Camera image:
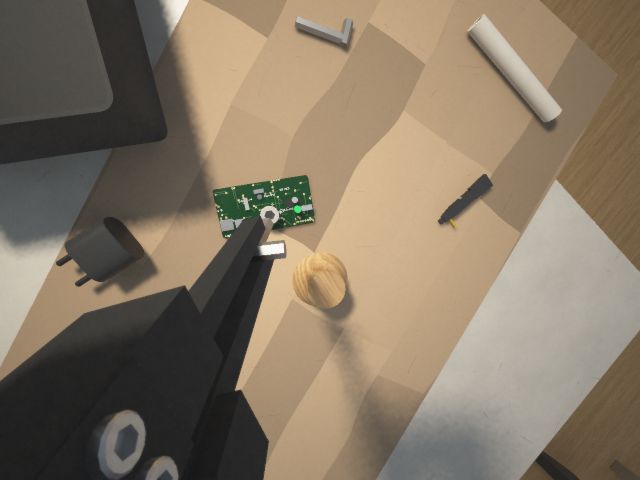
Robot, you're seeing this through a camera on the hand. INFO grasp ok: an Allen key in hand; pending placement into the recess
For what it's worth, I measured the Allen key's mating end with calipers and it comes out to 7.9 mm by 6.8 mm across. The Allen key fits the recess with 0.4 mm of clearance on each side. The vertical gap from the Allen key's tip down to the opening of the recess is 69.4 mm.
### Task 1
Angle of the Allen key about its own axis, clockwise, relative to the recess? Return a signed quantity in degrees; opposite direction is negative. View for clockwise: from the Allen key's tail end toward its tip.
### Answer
2

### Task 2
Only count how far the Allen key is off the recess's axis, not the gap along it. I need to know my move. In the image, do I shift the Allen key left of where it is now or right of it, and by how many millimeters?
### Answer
Right of it, 1.3 mm

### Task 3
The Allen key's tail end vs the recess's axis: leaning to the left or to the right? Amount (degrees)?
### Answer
Hard to tell from this view: somewhere between 25° left and 9° right. A closer look or another angle would help.

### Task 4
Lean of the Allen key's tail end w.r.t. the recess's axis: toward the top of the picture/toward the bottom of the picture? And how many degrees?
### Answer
Unclear from this view: probably between 7° down and 41° down. I'd look again from closer, or from another side.

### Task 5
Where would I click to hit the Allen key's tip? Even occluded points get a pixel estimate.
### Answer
(267, 223)

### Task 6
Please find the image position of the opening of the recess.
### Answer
(269, 215)

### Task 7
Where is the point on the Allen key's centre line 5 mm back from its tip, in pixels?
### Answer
(265, 226)

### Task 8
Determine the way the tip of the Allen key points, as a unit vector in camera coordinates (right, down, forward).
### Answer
[-0.02, -0.36, 0.93]

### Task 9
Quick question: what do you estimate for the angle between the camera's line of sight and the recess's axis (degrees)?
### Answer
4°

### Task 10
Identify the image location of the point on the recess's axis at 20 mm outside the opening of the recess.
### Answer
(269, 217)

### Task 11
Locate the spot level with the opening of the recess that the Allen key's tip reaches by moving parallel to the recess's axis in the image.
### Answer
(268, 215)

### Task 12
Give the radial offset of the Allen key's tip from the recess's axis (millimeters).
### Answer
1.3 mm
